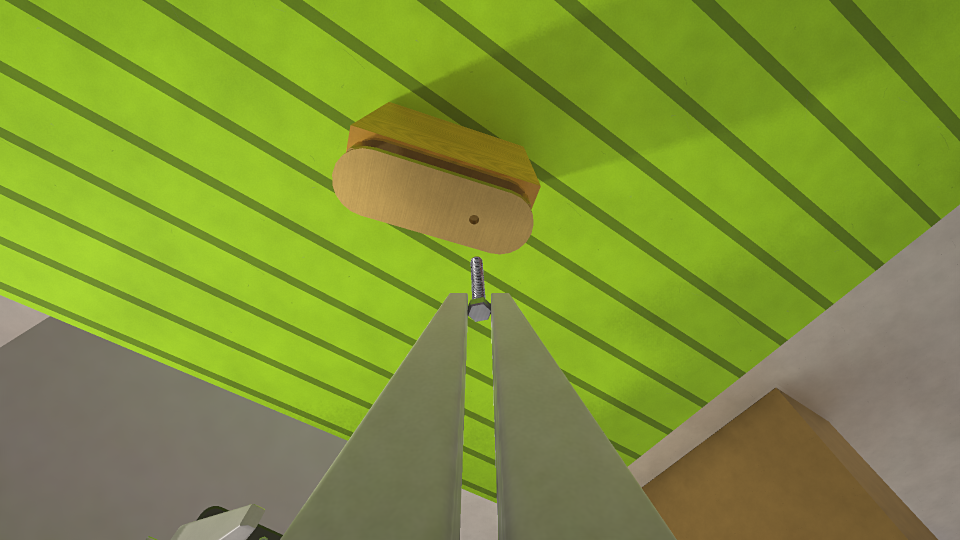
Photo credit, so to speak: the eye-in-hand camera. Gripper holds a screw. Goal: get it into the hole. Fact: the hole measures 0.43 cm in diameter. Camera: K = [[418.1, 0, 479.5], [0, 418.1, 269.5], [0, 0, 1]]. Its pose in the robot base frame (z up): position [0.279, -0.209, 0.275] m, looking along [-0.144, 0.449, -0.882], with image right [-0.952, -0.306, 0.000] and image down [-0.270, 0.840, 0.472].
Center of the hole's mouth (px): (474, 219)
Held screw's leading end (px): (476, 261)
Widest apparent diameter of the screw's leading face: 12 px
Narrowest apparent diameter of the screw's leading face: 10 px
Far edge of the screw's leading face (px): (476, 266)
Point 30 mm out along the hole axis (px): (473, 250)
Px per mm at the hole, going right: 2.4
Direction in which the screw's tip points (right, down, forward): [-0.04, -0.53, 0.85]
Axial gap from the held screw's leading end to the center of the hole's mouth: 44.5 mm
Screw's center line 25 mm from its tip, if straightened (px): (475, 302)
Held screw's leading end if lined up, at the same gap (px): (472, 268)
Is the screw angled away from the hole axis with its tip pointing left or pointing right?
Left
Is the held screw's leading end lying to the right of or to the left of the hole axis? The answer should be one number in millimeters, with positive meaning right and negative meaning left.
1.3
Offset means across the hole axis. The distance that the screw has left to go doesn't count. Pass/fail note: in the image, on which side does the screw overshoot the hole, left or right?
Right
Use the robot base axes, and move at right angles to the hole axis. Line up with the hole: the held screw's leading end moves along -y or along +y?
+y
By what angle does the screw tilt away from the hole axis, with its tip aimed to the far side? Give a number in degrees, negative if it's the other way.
-4
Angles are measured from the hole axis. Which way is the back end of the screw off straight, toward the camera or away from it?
Away from the camera, by 4°.
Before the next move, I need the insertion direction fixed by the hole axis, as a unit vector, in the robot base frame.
[0.00, 0.00, -1.00]
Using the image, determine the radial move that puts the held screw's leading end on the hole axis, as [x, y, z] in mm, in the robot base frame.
[0.5, 3.1, 0.0]
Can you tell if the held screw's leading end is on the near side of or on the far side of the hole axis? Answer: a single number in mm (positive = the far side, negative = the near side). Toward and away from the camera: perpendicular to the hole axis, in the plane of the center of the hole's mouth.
-2.9
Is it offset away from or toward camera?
Toward
